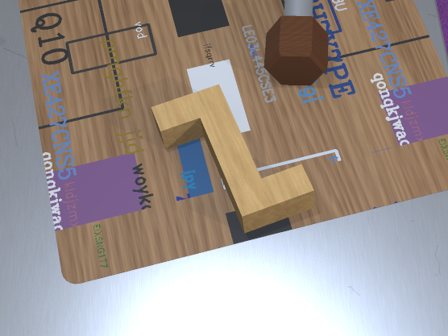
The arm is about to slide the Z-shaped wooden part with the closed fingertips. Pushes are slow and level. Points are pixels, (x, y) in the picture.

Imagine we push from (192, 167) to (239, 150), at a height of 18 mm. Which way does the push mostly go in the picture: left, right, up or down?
right

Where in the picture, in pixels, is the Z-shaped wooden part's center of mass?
(231, 156)

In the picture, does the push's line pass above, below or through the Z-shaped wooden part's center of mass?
Through it

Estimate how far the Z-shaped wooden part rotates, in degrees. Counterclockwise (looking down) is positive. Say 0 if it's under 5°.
0
